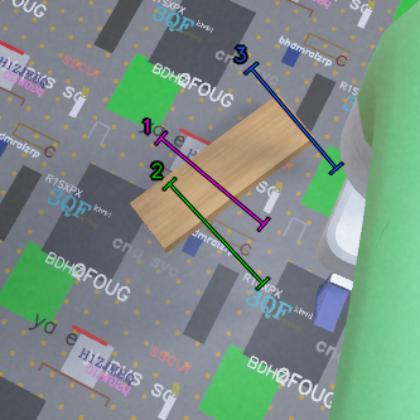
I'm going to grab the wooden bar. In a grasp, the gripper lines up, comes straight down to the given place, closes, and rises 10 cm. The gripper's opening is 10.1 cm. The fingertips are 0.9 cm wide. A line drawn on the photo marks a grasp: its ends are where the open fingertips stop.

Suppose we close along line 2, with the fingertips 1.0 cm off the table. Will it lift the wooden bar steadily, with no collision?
No
